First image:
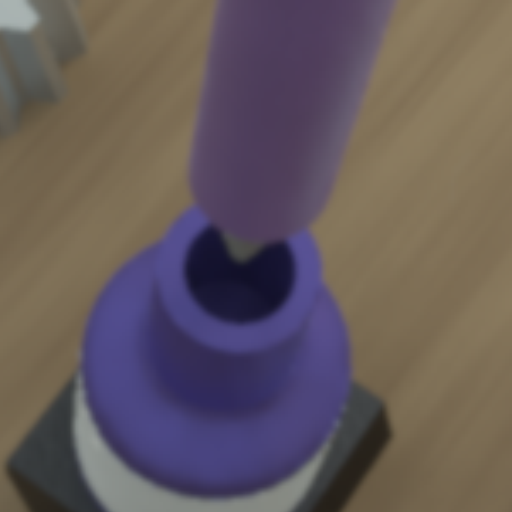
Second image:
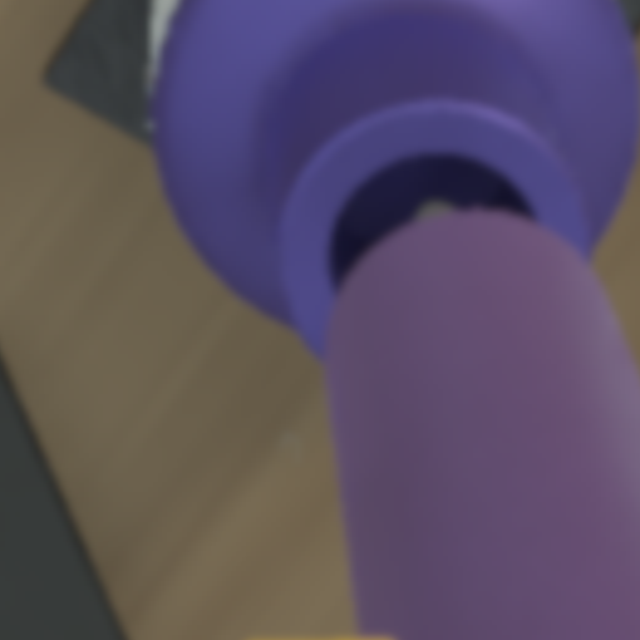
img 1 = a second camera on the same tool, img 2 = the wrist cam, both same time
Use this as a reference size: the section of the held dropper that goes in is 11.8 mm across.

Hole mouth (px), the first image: (240, 269)
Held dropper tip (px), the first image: (241, 250)
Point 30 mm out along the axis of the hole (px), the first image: (266, 169)
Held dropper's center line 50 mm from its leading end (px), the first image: (287, 66)
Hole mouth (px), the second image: (435, 256)
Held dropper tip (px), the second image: (435, 221)
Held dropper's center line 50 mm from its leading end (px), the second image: (523, 547)
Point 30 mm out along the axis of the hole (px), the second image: (481, 433)
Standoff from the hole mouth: 0 mm
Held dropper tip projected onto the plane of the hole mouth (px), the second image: (435, 221)
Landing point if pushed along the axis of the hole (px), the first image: (240, 251)

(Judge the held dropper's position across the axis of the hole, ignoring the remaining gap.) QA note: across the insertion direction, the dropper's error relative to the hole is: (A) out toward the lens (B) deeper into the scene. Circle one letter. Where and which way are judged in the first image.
B

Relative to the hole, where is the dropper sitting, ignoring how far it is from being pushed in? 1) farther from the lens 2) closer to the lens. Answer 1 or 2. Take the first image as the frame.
1

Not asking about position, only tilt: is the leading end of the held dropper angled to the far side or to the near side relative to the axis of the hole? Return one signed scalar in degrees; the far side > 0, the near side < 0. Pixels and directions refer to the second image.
0
